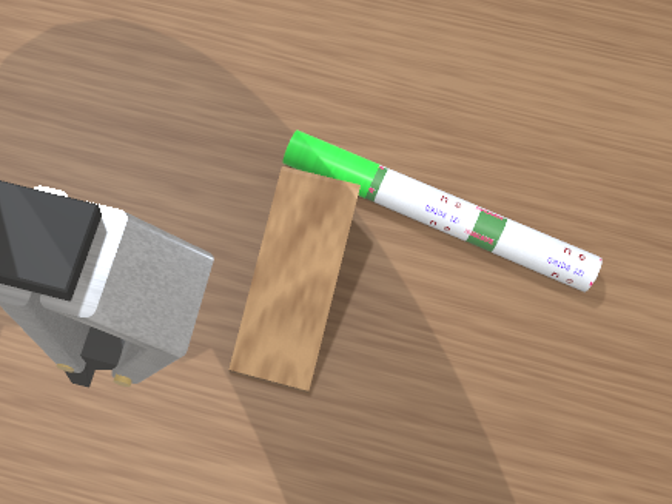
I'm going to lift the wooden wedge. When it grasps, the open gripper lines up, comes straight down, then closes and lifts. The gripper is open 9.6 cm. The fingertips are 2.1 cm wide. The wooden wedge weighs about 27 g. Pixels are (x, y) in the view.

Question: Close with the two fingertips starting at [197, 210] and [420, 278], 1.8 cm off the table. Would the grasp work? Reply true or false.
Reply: true
